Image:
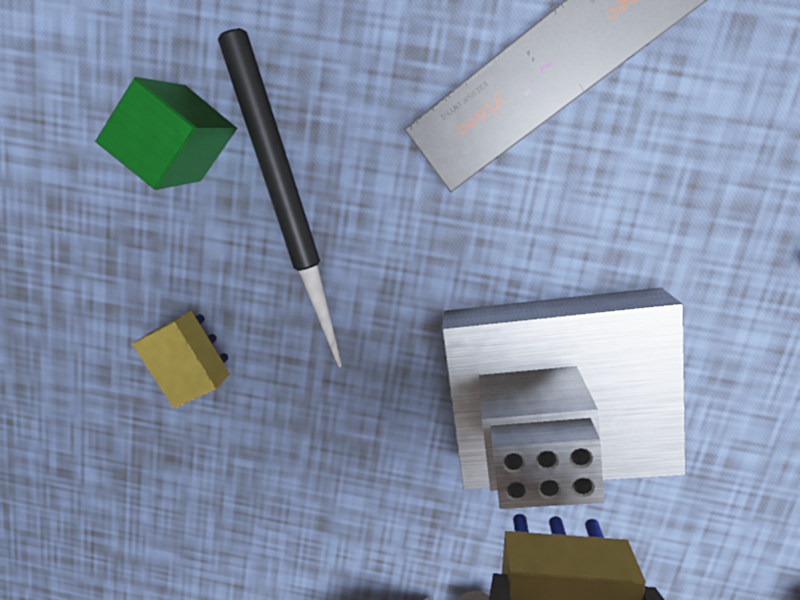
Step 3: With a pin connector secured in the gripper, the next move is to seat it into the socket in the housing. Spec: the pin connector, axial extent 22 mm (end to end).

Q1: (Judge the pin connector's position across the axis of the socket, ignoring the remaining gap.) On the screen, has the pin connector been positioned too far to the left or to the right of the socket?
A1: It has been positioned too far to the left.
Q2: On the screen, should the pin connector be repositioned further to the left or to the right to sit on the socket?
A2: It should be repositioned further to the right.
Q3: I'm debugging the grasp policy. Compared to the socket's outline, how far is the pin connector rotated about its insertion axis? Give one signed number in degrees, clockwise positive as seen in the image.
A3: 9°
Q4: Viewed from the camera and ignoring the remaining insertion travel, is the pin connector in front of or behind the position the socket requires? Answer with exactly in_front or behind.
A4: behind
